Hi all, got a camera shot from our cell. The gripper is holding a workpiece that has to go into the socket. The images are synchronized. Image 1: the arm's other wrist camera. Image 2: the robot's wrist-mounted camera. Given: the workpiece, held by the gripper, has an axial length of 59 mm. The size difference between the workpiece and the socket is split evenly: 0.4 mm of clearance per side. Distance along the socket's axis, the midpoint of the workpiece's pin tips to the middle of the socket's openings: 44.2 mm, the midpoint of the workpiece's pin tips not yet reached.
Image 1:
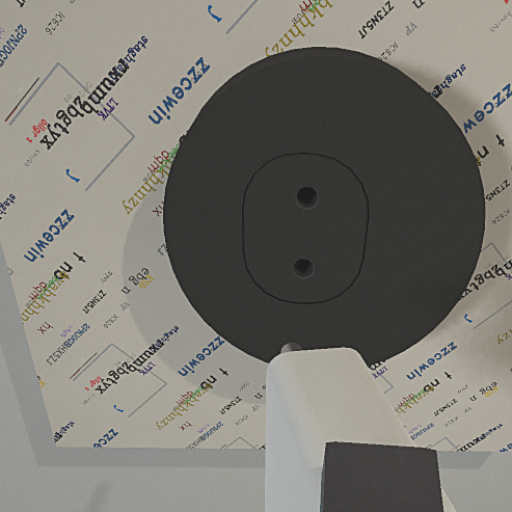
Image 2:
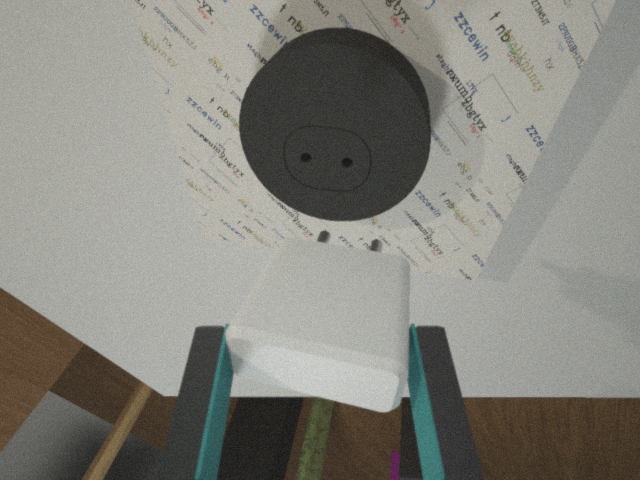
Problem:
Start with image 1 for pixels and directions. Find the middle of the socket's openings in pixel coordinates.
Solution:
(305, 234)

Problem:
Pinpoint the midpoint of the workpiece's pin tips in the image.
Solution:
(289, 388)

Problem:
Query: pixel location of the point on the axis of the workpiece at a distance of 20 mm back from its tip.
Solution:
(312, 446)

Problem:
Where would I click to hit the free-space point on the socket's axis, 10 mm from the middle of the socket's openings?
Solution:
(306, 249)

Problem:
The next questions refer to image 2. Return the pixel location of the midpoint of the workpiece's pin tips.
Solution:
(350, 239)

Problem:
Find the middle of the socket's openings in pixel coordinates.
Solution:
(326, 160)

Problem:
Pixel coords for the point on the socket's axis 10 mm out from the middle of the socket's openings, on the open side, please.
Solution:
(322, 172)

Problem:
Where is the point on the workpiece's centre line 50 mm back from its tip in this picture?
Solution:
(319, 343)

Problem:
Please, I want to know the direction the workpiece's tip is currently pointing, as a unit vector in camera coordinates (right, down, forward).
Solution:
[0.23, -0.51, 0.83]

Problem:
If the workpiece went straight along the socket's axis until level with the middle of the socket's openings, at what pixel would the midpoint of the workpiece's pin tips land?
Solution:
(365, 173)

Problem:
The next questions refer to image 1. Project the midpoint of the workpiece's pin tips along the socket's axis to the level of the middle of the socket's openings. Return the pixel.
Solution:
(288, 295)

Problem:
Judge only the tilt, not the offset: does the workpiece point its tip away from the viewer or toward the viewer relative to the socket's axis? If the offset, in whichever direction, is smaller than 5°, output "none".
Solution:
none

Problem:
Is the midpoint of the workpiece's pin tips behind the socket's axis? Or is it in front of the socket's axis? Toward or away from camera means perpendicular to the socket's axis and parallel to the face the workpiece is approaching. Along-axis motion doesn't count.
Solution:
behind

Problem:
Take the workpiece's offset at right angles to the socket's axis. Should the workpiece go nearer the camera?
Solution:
Yes

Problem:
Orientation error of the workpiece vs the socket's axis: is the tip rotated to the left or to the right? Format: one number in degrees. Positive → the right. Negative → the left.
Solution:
-12
